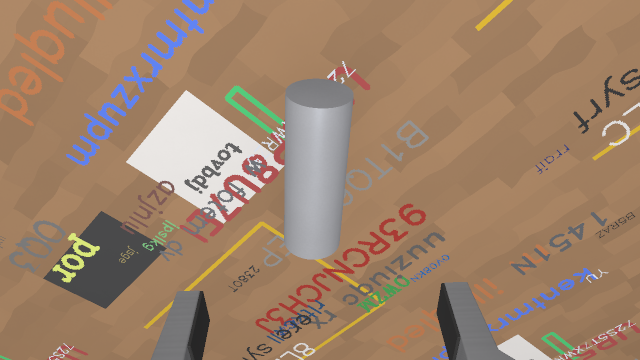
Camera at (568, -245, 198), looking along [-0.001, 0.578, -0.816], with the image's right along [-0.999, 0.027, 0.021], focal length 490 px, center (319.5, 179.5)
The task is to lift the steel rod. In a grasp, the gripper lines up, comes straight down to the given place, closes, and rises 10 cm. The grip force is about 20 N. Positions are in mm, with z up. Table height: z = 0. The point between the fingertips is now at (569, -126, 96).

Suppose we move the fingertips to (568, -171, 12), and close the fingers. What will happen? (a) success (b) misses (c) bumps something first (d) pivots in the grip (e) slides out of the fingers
b

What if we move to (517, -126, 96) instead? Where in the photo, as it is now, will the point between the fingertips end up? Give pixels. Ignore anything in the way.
(486, 298)

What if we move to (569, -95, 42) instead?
(321, 254)

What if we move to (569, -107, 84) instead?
(323, 314)

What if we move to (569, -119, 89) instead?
(322, 301)

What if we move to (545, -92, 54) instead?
(378, 277)

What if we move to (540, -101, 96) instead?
(407, 349)

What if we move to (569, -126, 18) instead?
(318, 164)

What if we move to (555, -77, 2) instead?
(347, 224)
